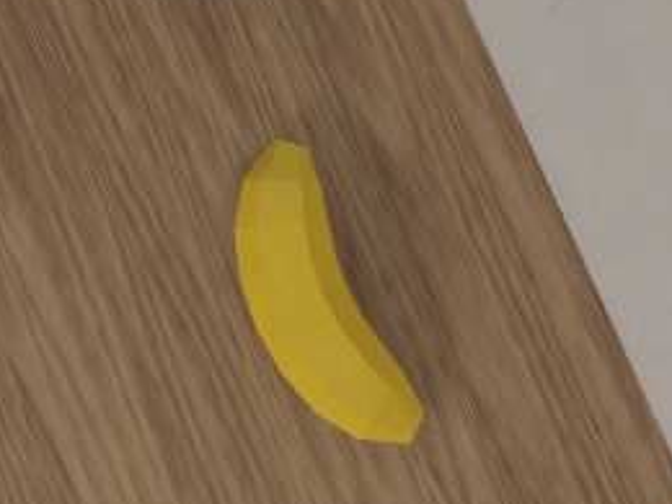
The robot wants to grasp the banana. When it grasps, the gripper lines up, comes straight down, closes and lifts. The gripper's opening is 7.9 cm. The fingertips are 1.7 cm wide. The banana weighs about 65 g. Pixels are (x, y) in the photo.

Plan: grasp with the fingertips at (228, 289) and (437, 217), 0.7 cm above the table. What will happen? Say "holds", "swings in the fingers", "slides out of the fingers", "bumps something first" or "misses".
holds
